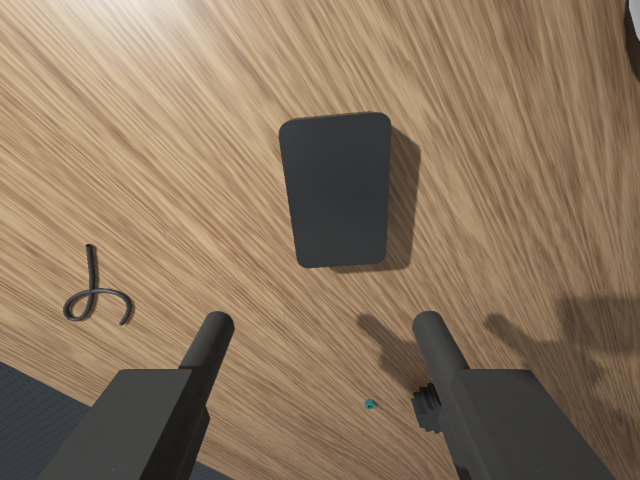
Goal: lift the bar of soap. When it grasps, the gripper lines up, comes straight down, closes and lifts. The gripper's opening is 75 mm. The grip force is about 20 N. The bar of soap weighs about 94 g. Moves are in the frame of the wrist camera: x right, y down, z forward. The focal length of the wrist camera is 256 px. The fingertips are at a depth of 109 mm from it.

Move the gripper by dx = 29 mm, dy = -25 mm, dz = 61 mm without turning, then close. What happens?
A finger hits the bar of soap on the way in.

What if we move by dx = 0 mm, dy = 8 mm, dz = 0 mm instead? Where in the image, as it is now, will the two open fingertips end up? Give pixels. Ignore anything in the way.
[234, 341] and [411, 341]

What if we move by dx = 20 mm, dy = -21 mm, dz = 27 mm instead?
[288, 265] and [430, 264]

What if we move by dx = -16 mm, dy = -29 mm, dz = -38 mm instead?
[131, 260] and [403, 259]

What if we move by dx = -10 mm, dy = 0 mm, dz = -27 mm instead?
[175, 348] and [409, 348]

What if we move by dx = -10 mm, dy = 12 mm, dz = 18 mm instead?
[226, 334] and [378, 334]

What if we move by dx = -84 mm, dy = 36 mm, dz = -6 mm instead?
[22, 416] and [207, 417]

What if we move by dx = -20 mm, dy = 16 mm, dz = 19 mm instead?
[208, 342] and [358, 342]

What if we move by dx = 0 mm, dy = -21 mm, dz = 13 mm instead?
[244, 270] and [401, 269]
